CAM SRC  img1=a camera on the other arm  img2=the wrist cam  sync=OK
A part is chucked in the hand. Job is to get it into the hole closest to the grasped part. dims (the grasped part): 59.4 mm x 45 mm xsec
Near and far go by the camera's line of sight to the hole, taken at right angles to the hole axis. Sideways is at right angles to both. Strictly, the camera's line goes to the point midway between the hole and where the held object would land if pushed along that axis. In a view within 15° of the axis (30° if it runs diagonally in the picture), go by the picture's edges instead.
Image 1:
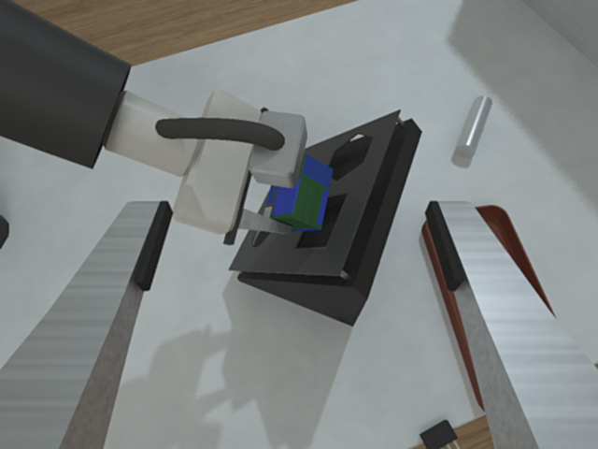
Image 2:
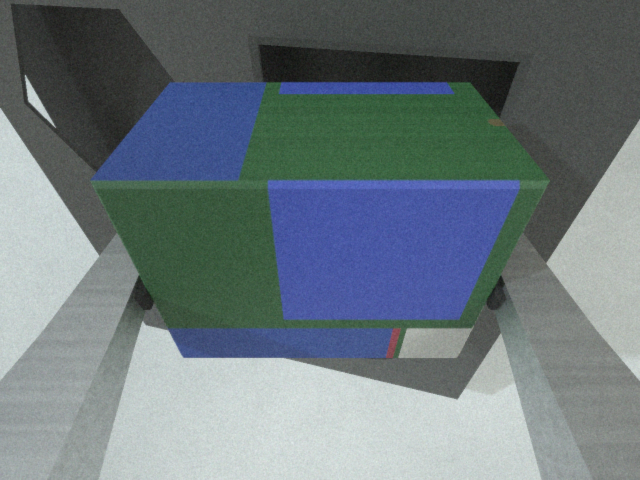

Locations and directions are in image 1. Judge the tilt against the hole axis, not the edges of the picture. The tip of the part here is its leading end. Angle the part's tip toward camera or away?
toward

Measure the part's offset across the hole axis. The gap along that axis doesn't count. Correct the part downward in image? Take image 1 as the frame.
Yes

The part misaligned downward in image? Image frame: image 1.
No

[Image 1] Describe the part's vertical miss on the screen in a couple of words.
Too far up

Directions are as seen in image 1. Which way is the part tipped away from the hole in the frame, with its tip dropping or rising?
rising

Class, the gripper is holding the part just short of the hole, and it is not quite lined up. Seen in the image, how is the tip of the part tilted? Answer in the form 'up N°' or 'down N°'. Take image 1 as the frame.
up 12°

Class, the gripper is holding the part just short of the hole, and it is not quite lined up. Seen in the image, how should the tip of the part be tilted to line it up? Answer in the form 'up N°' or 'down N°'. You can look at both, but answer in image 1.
down 12°

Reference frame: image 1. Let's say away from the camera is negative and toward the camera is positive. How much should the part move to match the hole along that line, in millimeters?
+5 mm
